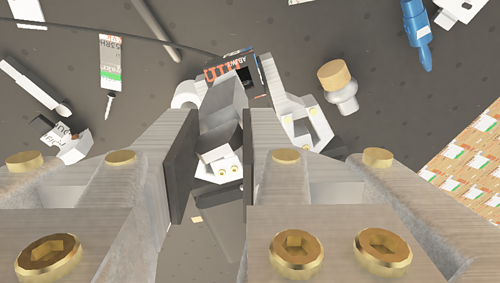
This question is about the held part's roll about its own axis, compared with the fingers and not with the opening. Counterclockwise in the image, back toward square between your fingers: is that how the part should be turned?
No
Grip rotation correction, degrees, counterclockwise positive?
-26°
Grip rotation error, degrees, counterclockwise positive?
+26°
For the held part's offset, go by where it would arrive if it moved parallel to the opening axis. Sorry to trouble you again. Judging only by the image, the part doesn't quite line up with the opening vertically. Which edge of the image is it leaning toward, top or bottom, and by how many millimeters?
Top, 1.2 mm
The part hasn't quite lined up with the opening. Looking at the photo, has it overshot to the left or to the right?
It has overshot to the left.
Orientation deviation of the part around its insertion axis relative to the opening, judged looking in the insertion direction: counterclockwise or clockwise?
counterclockwise
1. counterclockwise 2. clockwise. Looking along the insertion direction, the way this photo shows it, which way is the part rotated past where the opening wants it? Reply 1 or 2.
1
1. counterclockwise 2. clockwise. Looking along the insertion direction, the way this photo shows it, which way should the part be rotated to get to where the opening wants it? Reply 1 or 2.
2
